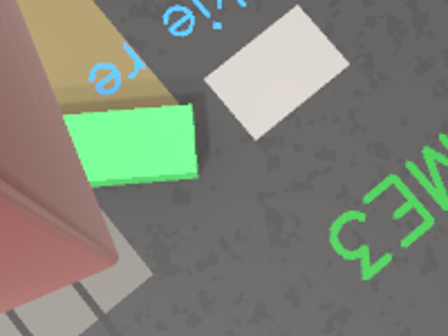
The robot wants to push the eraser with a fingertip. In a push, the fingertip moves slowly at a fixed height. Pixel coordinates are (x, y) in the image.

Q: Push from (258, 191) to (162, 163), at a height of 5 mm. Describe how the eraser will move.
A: It slides along with almost no turn.
